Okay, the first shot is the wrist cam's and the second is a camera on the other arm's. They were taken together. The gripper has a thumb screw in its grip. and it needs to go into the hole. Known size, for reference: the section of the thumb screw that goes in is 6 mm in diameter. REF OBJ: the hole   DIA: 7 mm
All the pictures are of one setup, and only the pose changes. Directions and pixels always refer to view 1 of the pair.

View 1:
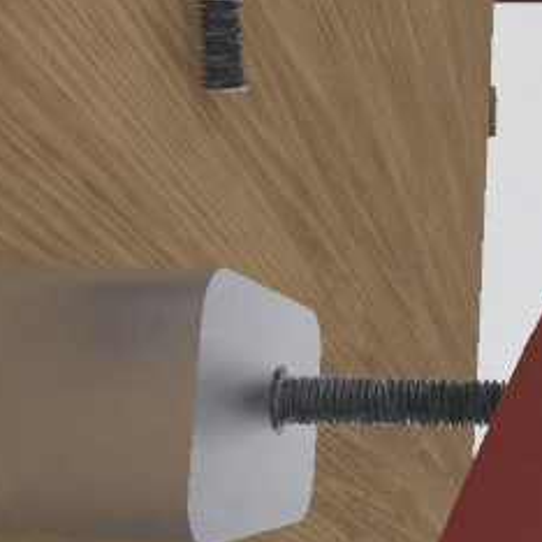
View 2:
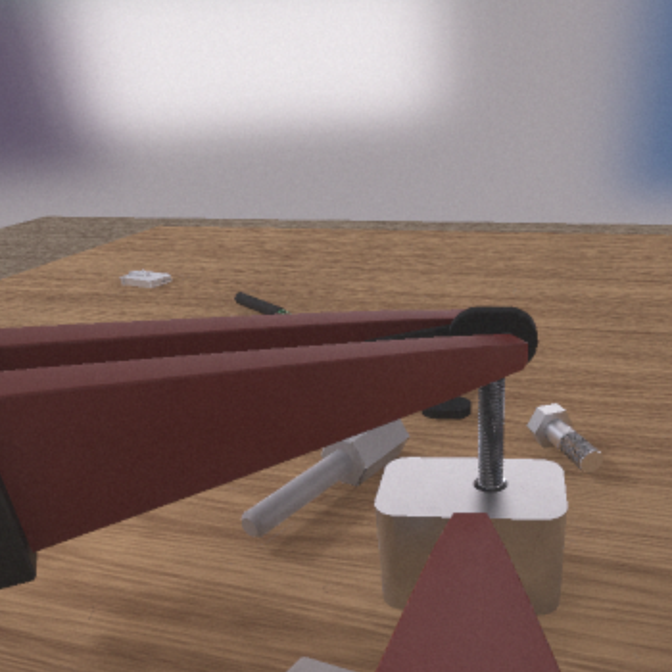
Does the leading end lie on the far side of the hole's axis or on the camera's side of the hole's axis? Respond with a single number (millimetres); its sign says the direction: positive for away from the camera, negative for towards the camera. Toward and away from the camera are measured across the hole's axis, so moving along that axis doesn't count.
0.0
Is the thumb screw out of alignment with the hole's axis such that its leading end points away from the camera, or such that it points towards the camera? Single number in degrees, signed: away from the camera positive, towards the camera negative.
0
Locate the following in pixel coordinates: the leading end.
[281, 399]
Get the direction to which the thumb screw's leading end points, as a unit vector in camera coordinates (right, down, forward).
[-1.00, -0.01, 0.08]
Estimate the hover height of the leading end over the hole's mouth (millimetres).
0.1

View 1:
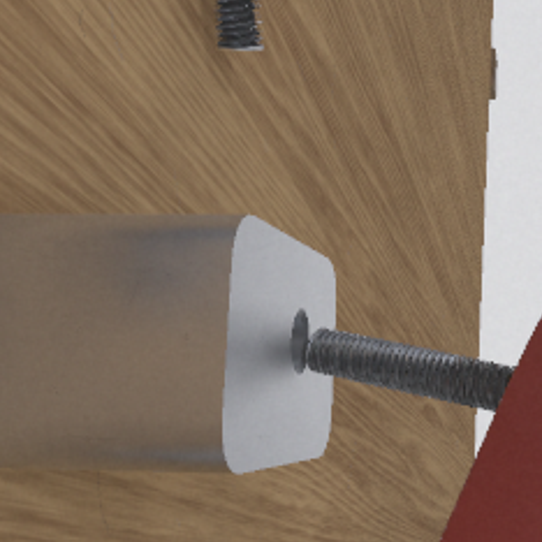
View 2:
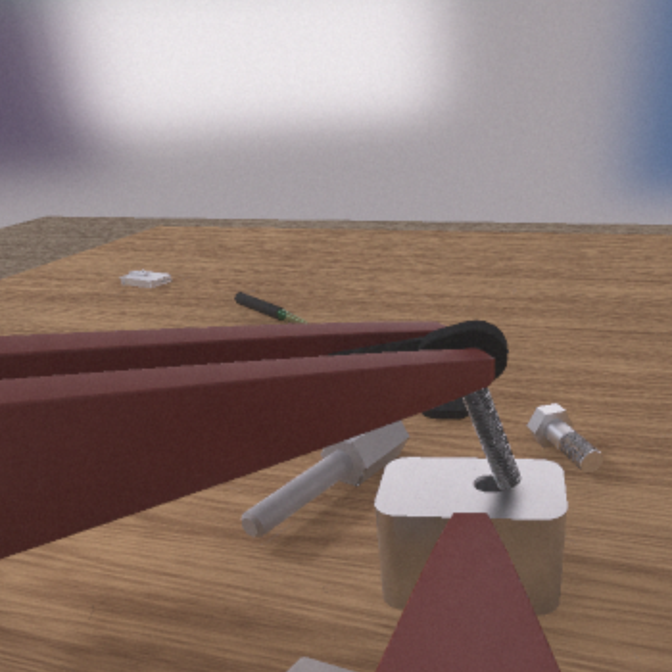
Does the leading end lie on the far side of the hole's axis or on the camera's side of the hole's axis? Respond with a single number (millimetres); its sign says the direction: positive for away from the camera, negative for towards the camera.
4.4
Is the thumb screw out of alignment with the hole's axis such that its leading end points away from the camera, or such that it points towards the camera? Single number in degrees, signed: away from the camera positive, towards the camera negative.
18
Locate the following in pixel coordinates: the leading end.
[318, 349]
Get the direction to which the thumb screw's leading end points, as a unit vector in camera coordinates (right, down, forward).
[-0.91, -0.14, 0.39]
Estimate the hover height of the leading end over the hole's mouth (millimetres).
1.1

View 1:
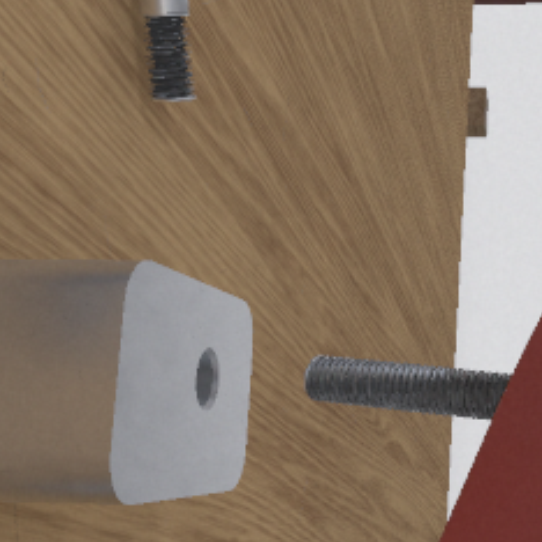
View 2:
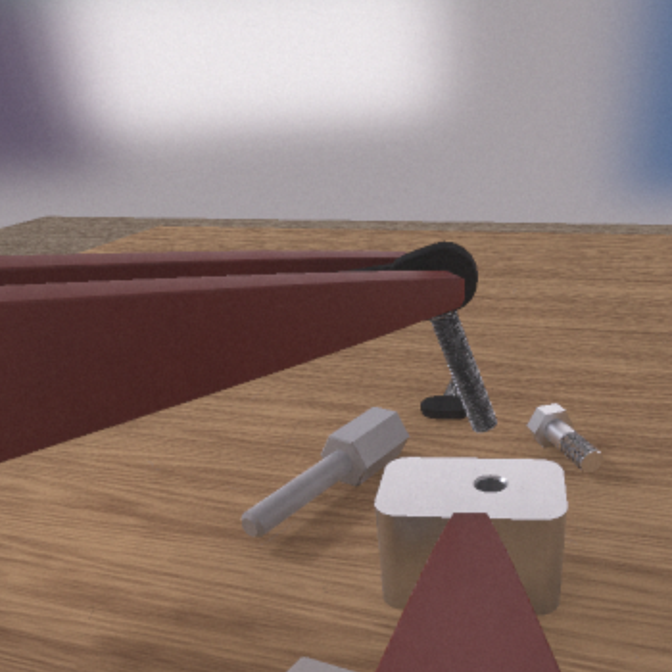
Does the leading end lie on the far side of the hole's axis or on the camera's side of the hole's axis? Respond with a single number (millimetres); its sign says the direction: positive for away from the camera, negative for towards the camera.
-1.3
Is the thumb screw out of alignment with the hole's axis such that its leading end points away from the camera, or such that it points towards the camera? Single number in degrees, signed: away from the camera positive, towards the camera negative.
19
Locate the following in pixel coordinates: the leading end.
[316, 377]
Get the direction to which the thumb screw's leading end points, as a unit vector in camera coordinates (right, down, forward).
[-0.92, -0.04, 0.39]
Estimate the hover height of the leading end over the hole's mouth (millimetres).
14.8
